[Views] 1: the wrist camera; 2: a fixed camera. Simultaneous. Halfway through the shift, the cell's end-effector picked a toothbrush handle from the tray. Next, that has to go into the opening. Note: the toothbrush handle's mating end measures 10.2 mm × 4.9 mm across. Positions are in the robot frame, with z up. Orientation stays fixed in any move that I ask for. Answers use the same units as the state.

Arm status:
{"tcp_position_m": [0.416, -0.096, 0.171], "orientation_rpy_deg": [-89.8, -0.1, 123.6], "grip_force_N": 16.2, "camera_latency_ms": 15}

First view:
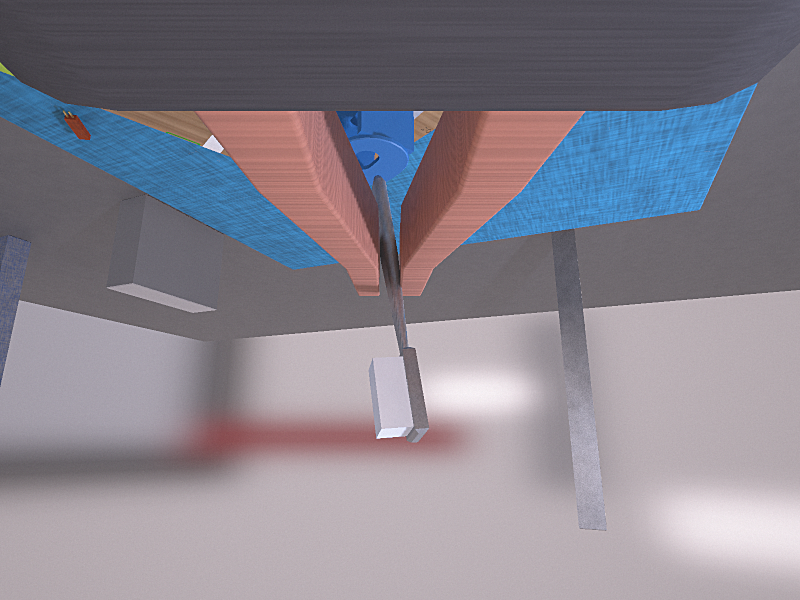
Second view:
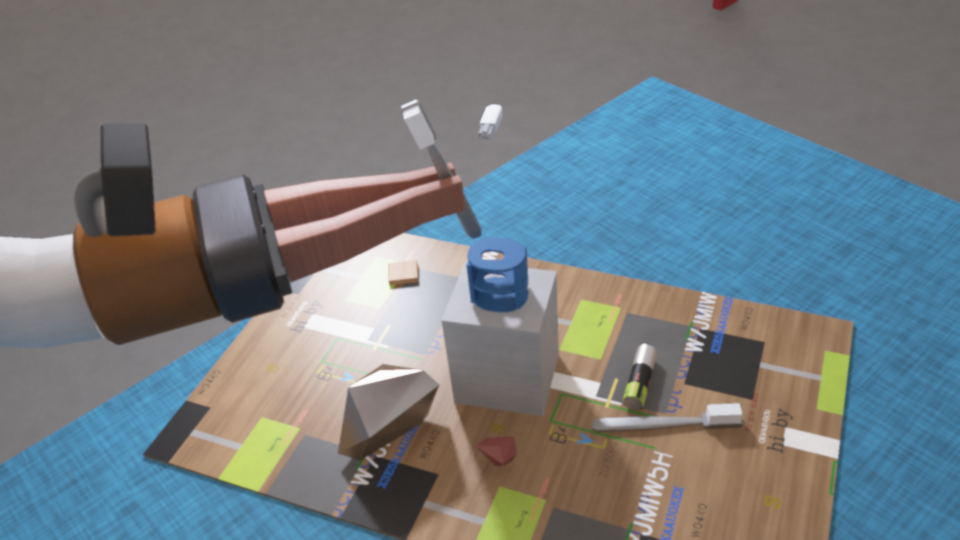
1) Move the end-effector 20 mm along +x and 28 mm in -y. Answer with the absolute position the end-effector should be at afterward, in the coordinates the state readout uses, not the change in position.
[0.436, -0.124, 0.171]

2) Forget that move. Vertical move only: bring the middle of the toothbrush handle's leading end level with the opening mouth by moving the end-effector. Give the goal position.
[0.416, -0.096, 0.158]

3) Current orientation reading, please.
[-89.8, -0.1, 123.6]
